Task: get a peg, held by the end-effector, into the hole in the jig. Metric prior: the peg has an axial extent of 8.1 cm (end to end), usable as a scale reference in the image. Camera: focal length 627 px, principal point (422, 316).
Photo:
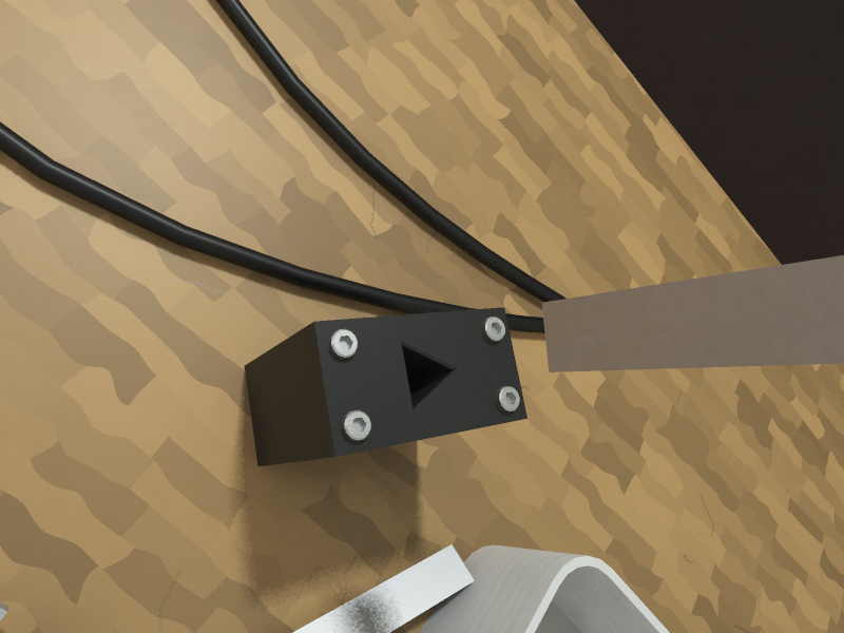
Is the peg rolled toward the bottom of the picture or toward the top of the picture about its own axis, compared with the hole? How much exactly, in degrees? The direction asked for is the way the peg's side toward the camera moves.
1° up
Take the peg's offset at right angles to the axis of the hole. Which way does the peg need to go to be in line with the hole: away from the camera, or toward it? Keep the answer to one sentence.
It needs to go toward the camera.
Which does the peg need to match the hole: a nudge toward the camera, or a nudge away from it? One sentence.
It needs a nudge toward the camera.
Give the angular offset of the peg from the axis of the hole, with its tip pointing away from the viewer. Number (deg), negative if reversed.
-2
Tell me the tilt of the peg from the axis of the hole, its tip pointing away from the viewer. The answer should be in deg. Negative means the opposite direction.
-2
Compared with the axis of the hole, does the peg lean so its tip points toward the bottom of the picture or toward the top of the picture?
up
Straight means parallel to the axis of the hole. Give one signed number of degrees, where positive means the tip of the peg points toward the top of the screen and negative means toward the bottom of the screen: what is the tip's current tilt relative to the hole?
9
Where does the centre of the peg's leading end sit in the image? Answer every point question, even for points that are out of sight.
(556, 336)
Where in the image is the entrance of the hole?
(424, 374)
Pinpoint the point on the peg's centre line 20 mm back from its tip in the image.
(653, 327)
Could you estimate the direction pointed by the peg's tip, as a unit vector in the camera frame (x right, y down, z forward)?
[-0.57, 0.10, 0.82]
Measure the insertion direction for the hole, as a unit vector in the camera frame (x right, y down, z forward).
[-0.50, 0.24, 0.83]
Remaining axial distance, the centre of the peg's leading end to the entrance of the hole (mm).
39.4 mm
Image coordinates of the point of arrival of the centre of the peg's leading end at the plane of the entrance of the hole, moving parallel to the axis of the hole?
(441, 371)
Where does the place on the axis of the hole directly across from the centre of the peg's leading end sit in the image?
(537, 338)
